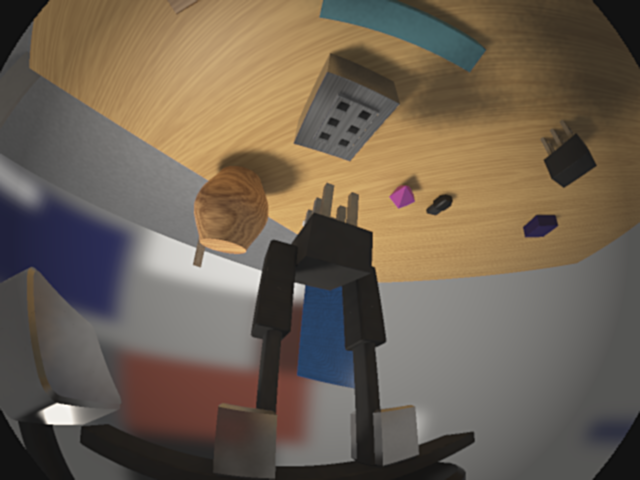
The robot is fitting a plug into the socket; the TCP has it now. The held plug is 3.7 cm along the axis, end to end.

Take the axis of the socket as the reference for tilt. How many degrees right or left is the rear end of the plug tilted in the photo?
2° left.

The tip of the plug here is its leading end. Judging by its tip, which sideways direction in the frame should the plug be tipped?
Left

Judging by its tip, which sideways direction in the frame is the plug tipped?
Right

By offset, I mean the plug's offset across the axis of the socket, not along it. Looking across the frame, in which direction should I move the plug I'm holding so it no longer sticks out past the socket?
To the right.

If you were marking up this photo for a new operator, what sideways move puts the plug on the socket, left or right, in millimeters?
Right, 4.6 mm

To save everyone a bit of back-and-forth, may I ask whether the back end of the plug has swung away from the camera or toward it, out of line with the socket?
Toward

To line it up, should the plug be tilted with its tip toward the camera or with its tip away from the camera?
Tilt it 7° with its tip toward the camera.

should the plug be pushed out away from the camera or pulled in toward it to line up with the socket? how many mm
pulled in toward the camera, 12.2 mm
